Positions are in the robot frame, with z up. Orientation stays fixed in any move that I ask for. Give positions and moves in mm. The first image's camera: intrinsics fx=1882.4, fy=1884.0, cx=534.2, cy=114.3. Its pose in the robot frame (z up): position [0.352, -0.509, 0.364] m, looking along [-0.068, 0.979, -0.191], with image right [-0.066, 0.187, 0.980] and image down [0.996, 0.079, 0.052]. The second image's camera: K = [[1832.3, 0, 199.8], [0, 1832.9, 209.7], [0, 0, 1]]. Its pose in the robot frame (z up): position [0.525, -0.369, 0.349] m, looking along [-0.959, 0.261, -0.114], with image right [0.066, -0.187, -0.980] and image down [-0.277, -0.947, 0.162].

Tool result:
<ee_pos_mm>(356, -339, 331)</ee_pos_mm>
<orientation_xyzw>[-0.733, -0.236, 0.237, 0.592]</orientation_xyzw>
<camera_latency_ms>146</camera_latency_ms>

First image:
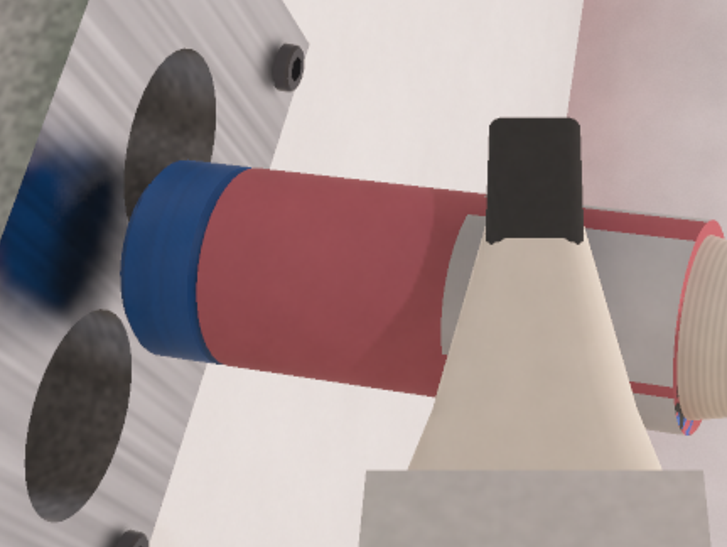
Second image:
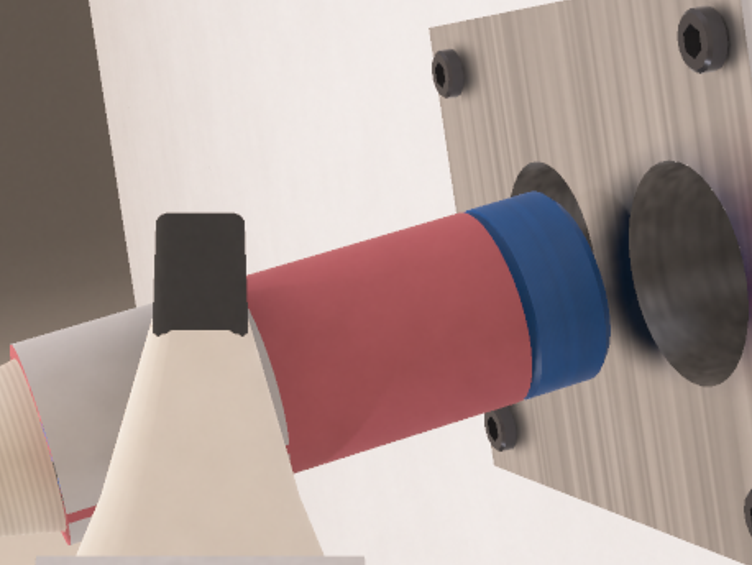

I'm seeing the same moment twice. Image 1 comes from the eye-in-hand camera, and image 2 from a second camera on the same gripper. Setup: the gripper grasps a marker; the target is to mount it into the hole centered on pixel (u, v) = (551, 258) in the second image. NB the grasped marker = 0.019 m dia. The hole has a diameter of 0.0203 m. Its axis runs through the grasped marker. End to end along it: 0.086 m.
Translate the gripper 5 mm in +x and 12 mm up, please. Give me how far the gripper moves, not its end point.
(5, 0, 12)
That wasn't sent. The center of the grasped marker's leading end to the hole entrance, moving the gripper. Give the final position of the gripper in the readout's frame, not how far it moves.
(345, -334, 329)
